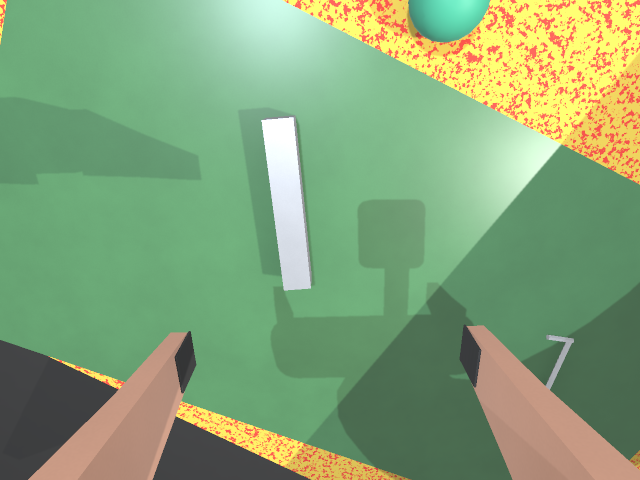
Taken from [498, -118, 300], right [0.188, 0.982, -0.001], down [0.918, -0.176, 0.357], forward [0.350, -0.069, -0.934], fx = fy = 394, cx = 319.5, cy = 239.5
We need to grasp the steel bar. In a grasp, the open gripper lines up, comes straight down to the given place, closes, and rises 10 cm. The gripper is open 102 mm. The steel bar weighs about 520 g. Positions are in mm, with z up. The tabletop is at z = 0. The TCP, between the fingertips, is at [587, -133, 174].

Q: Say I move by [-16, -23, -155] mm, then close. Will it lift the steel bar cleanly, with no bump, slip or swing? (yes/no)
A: yes
